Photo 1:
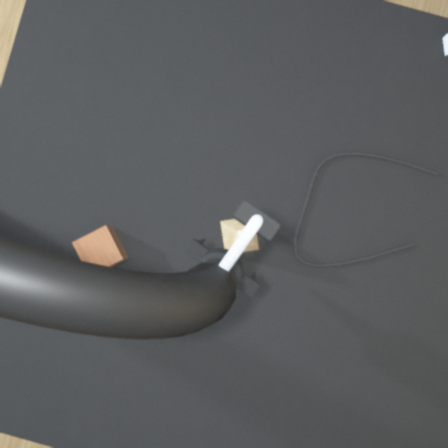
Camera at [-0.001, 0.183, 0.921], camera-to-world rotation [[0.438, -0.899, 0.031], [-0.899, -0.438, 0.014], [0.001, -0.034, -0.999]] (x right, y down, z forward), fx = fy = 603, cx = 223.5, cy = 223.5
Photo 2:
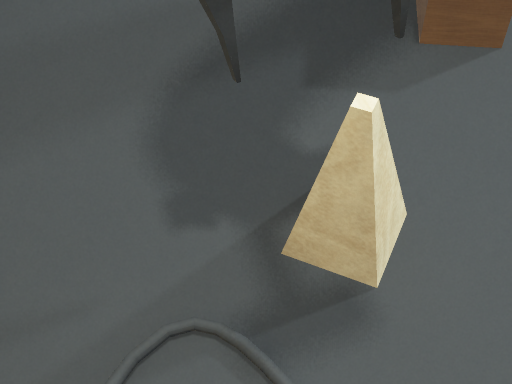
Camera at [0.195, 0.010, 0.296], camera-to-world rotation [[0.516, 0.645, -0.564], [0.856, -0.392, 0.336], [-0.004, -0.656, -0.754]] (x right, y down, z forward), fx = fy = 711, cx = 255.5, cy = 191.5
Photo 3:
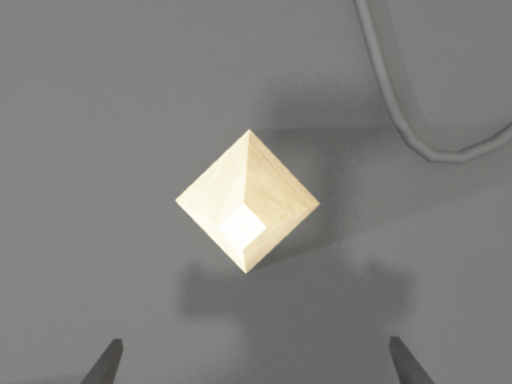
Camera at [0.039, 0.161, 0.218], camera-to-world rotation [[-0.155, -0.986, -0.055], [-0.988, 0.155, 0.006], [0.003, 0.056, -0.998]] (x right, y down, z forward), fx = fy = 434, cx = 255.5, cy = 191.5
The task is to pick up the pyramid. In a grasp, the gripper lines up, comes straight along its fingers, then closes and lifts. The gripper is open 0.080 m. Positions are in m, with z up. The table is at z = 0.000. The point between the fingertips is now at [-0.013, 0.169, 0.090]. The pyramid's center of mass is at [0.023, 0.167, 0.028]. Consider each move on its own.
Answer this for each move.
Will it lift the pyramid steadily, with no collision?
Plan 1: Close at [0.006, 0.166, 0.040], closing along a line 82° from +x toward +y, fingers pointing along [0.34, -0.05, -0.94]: No
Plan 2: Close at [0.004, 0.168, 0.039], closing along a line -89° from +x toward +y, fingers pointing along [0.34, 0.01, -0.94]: No
